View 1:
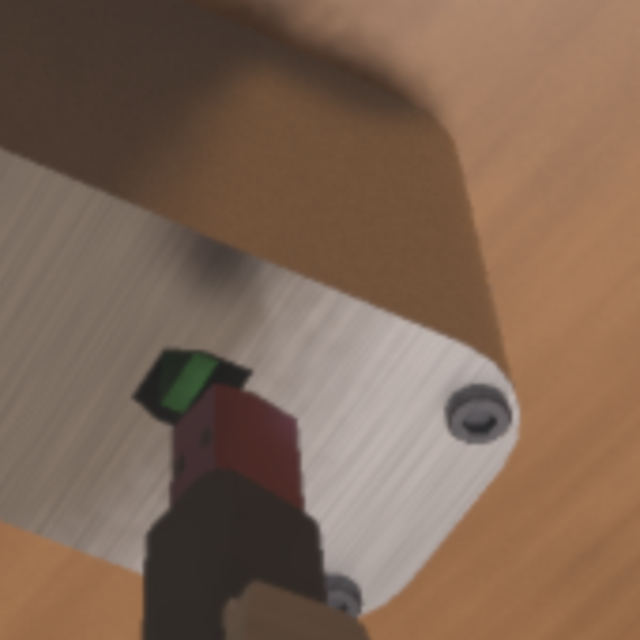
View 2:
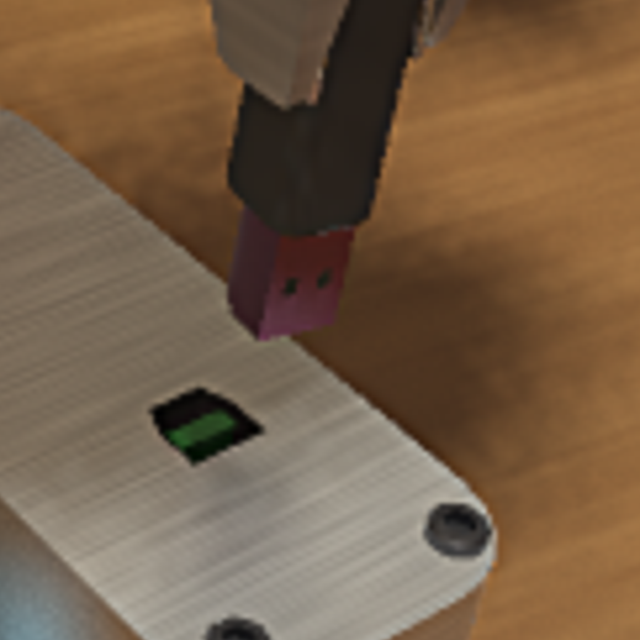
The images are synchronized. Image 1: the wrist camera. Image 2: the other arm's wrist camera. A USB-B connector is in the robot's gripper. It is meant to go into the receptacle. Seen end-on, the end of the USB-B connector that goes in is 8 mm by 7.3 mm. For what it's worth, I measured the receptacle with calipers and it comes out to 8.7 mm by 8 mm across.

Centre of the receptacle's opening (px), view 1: (189, 389)
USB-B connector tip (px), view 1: (229, 427)
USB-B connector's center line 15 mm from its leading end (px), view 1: (233, 561)
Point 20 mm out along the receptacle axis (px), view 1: (190, 566)
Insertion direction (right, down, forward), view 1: [0.00, -0.49, 0.87]
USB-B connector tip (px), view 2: (273, 311)
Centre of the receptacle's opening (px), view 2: (202, 422)
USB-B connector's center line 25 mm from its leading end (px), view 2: (324, 70)
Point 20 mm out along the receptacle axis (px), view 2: (233, 250)
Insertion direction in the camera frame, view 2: [-0.09, 0.77, 0.63]
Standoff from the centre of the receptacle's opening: 11 mm
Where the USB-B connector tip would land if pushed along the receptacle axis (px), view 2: (255, 400)
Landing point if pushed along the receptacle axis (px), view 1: (226, 339)
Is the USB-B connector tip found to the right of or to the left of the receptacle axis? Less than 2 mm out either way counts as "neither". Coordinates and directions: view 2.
Right
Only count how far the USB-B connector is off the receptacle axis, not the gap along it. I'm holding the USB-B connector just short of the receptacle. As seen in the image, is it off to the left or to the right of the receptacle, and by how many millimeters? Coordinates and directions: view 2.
To the right, 4 mm
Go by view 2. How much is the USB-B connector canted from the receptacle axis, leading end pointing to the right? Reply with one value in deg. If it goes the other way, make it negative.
-1
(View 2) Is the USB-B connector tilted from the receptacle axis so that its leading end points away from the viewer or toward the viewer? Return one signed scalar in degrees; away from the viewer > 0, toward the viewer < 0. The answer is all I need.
-4
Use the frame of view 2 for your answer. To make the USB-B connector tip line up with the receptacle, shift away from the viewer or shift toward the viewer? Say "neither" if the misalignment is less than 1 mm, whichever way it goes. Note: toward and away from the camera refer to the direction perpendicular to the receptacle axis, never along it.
Toward
